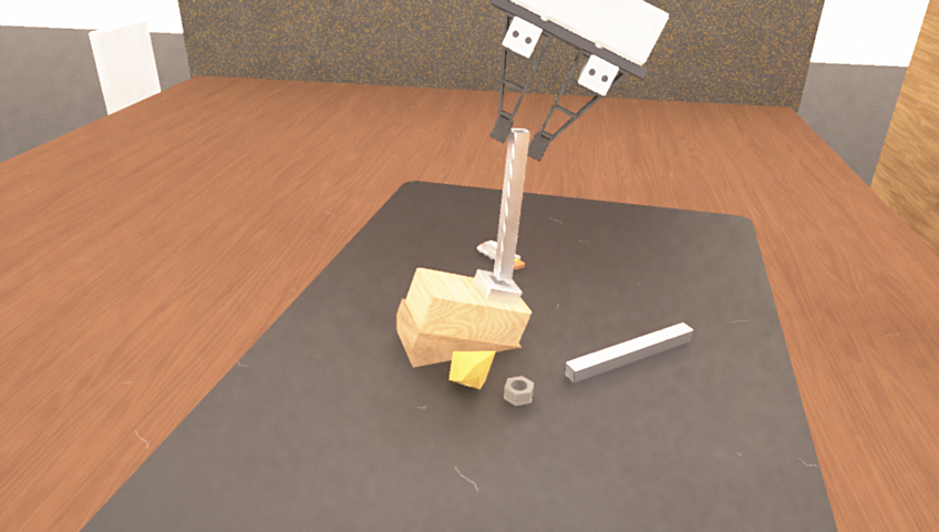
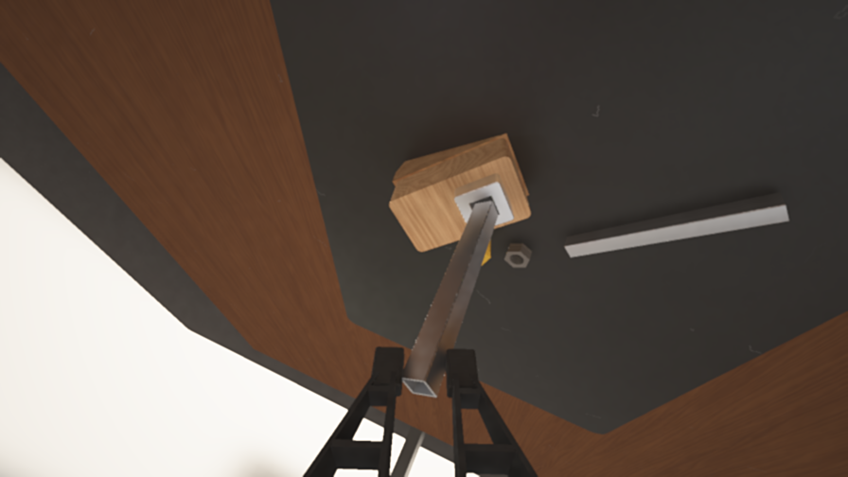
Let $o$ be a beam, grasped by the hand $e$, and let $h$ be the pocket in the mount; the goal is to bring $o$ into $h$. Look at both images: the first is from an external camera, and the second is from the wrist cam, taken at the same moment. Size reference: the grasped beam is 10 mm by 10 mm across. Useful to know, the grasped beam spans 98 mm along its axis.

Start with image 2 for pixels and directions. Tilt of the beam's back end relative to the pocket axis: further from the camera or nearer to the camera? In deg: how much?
further, 4°
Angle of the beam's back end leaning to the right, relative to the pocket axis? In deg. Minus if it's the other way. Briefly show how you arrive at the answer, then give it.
Leading end at (486, 210)
50 mm back along its center line: (459, 280)
If it were straight, that would be at (490, 276)
The difference has a component of 31.6 px to the left
At about 2.44 px/mm, that's 31.6 / 2.44 = 13.0 mm
Its back end leans asin(13.0 / 50) = 15° that way, so its leading end points to the right
Answer: -15
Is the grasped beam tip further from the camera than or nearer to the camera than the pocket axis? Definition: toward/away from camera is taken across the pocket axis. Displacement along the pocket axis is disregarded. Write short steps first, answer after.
Image 2: leading end at (486, 210), pocket at (484, 209)
Image 1: leading end at (502, 276), pocket at (499, 280)
Let g be the gap along the axis, d the offset away from image 2's camera, and s the offset to the right in image 2
s ≈ 1.1 mm
In image 2 it looks 0.6 mm out along the axis: 0.54 g + 0.84 d = 0.6
In image 1 it looks 3.4 mm out along the axis: 0.94 g - 0.34 d + 0.07 s = 3.4
Solving: g = 3.1 mm, d = -1.3 mm
Answer: nearer
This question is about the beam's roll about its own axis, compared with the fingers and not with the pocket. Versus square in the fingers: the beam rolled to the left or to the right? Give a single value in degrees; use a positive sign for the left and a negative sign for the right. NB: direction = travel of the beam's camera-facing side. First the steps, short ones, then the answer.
Across its leading end, its midline runs from (477, 211) to (495, 208)
Square in the fingers, that would run from (477, 207) to (496, 212)
So it's rolled about 27° to the left
Answer: 27
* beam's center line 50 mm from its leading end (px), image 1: (511, 205)
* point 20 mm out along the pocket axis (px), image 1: (510, 254)
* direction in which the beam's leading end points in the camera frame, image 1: [-0.08, 0.90, 0.44]
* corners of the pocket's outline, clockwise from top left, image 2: (469, 204), (491, 196), (498, 214), (478, 221)
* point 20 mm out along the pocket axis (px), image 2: (485, 231)
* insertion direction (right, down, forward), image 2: [0.11, -0.61, 0.79]
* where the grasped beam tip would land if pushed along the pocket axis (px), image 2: (486, 206)
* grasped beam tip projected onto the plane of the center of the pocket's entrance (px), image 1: (501, 280)
